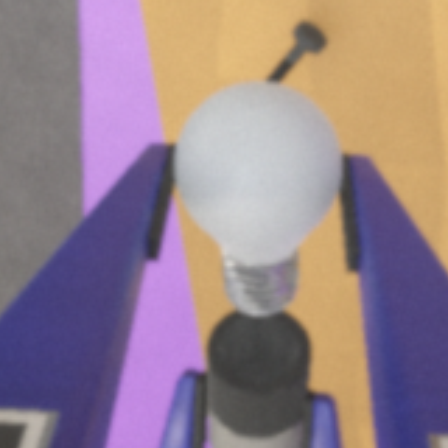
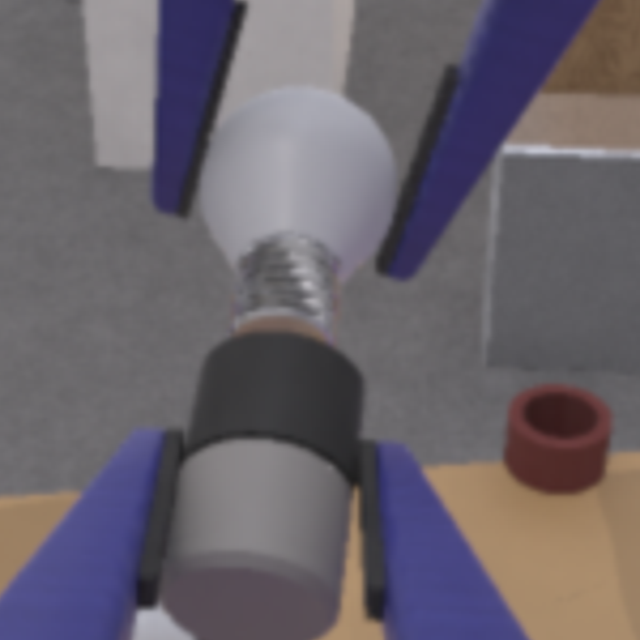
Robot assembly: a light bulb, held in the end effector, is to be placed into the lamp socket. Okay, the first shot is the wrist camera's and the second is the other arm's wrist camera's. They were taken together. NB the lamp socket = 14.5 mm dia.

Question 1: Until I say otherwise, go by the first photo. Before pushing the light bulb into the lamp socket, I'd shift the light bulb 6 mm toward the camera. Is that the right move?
No. Tilt the light bulb's tail end 2° right and 2° toward the camera, pivoting on its leading end. Then make that move, and slide it straight in.
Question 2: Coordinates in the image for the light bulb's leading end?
[261, 287]
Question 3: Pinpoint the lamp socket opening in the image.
[259, 347]
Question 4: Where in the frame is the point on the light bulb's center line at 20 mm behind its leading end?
[259, 210]
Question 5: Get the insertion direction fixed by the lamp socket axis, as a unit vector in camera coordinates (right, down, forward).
[-0.01, 0.76, 0.65]
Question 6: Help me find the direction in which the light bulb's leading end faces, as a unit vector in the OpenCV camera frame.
[0.02, 0.79, 0.62]
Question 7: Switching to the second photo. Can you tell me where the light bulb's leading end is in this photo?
[280, 349]
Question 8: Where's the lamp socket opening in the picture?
[283, 382]
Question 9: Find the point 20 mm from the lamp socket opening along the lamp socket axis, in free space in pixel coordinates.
[302, 261]
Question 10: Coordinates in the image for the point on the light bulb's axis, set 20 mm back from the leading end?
[292, 240]
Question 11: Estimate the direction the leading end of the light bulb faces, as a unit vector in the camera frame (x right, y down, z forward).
[-0.05, 0.73, -0.68]
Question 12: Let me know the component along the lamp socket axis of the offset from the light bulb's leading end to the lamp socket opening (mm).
10 mm
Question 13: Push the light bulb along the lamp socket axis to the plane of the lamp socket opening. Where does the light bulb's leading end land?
[270, 412]
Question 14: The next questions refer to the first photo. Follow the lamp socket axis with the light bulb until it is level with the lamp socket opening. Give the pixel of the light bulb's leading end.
[260, 319]
